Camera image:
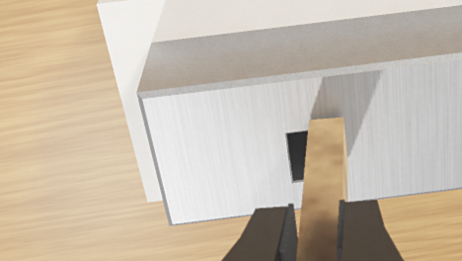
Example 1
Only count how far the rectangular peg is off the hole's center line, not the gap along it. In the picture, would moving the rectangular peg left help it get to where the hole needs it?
Yes
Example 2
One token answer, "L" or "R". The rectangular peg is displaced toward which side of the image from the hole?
R
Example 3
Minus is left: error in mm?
4.6 mm
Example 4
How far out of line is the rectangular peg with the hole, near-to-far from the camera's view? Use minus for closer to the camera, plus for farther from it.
-2.6 mm
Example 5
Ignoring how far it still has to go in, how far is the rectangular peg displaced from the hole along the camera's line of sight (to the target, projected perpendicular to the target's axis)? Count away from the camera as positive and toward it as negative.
-2.6 mm
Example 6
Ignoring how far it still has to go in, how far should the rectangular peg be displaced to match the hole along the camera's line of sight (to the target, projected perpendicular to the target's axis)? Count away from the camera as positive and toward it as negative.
+2.6 mm
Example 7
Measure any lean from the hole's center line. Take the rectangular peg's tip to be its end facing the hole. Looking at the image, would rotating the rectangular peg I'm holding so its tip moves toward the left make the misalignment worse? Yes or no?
No
